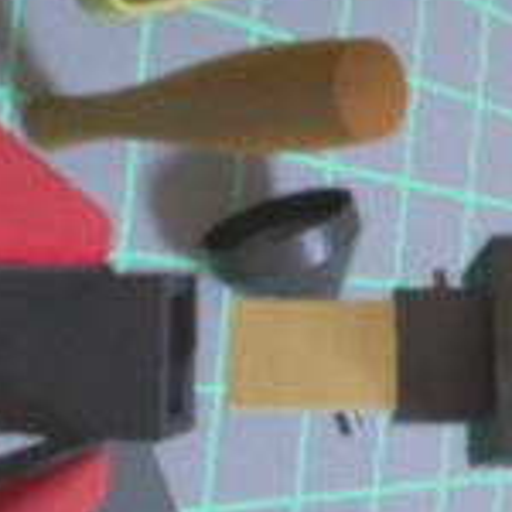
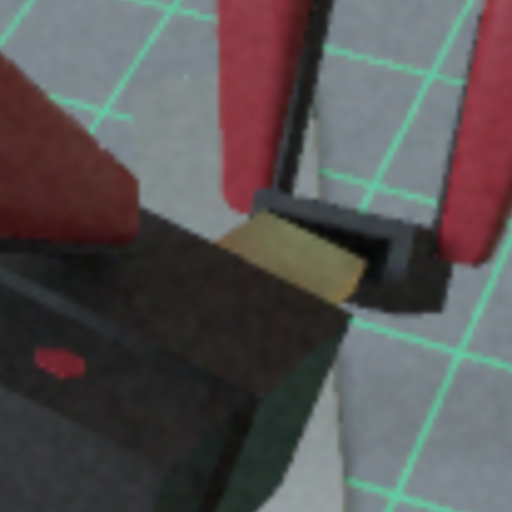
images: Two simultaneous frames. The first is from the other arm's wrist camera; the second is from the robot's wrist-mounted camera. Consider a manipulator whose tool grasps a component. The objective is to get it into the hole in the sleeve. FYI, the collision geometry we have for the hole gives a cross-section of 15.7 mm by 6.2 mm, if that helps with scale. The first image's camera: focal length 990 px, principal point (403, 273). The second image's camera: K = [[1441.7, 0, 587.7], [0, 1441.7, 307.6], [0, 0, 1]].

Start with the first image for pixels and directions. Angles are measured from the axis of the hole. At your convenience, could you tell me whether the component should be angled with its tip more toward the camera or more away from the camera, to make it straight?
Away

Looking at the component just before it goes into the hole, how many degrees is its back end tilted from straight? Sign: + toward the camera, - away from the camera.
-17°

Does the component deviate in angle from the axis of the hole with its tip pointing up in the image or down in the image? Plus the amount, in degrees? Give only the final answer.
down, 2°

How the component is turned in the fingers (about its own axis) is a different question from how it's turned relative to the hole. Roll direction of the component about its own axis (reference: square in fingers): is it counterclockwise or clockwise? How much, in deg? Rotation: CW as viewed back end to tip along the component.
clockwise, 27°

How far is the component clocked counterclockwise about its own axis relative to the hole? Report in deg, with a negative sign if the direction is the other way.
-14
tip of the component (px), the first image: (227, 355)
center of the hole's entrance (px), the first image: (180, 354)
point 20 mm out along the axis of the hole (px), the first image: (331, 360)
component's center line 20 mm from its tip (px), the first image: (383, 355)
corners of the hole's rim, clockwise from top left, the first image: (171, 293), (190, 292), (188, 411), (169, 418)
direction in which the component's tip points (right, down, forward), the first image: [-0.99, -0.02, -0.13]
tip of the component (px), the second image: (310, 250)
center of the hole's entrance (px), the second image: (325, 251)
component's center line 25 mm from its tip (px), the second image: (223, 314)
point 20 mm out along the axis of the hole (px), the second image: (270, 245)
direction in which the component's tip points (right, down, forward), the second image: [0.18, -0.30, 0.94]
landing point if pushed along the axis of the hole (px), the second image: (325, 252)
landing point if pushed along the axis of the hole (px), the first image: (180, 353)

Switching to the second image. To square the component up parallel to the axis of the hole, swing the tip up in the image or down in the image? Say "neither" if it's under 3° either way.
down

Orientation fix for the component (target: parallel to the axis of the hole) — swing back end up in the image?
yes
